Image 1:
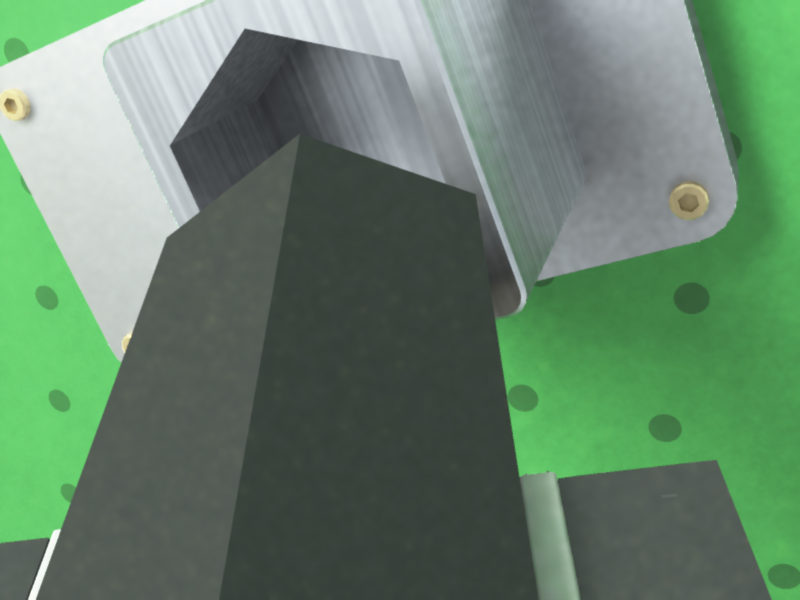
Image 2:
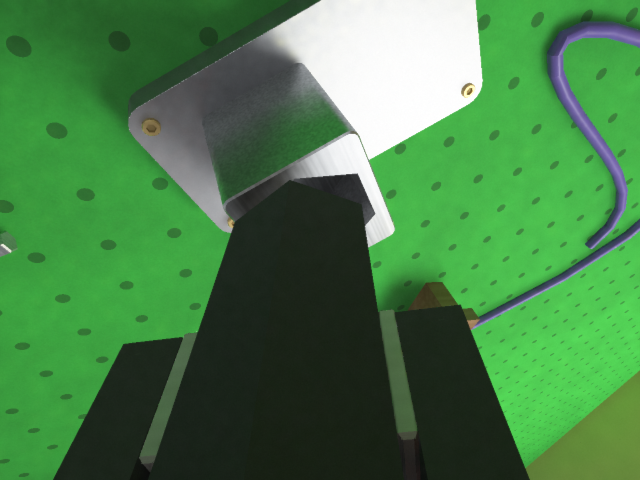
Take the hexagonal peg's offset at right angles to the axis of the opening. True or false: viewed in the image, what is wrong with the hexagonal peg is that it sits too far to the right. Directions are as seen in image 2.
False
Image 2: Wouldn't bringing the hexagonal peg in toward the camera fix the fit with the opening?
No
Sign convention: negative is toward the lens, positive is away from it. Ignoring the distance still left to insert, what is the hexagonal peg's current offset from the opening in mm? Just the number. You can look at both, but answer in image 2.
-6.8
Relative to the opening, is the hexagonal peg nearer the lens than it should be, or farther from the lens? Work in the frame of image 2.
Nearer
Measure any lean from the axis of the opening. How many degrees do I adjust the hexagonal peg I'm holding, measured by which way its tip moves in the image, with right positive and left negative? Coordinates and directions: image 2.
-15°
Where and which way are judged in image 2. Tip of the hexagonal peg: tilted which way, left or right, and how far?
15° to the right
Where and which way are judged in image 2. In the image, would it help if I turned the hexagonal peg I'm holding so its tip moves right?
No
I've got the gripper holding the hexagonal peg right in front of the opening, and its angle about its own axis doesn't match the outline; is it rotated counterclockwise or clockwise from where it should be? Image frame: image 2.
It's rotated 15° clockwise from where it should be.
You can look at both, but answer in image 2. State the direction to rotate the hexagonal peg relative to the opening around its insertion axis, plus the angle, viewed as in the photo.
counterclockwise, 15°
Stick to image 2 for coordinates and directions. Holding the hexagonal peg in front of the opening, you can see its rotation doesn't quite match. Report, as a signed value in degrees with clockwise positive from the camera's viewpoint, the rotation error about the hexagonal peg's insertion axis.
+15 degrees
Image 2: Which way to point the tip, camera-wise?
Toward the camera.
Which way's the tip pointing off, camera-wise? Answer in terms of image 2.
Away from the camera.
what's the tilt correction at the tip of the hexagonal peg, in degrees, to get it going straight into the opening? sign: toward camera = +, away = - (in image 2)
+15°
